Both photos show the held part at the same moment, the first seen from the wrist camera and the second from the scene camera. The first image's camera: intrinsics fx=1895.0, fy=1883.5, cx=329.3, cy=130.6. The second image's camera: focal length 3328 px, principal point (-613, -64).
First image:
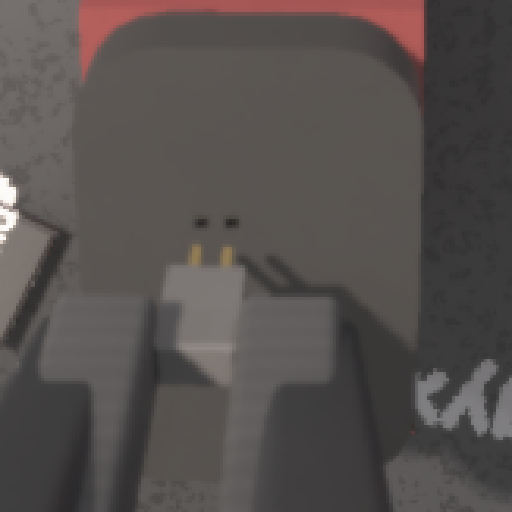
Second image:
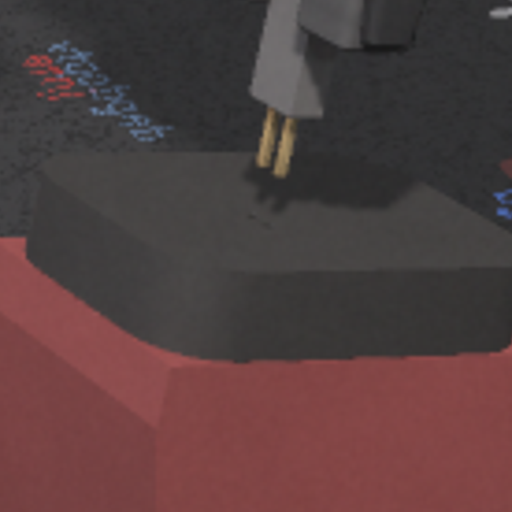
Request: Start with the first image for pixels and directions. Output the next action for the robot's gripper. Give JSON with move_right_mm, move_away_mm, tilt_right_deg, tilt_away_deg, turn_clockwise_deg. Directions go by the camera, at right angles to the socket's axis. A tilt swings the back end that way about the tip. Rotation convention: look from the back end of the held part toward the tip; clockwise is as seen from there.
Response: {"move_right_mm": 0.1, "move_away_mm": 0.1, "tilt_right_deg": 0, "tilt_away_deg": 0, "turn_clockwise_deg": 0}

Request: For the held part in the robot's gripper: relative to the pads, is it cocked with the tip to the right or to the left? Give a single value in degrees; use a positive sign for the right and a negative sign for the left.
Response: 0
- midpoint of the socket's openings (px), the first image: (216, 224)
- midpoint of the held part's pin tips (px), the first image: (212, 250)
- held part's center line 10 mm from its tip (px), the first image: (204, 308)
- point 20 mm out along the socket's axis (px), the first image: (199, 343)
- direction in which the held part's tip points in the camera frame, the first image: [0.01, -0.40, 0.92]
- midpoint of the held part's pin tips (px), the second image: (270, 170)
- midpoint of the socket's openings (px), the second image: (260, 220)
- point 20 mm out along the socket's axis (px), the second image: (306, 13)
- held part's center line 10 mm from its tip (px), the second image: (294, 66)
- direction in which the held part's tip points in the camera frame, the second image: [-0.14, 0.95, 0.27]
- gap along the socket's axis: 4.9 mm
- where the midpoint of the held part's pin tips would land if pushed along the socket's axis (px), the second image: (259, 220)
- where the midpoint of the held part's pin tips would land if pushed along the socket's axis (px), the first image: (216, 223)
